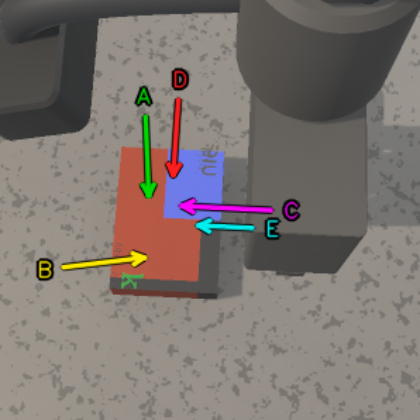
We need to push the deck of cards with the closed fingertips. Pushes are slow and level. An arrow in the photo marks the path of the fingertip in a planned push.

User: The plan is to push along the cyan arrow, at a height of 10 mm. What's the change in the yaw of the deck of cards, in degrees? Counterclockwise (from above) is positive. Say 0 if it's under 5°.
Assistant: 0
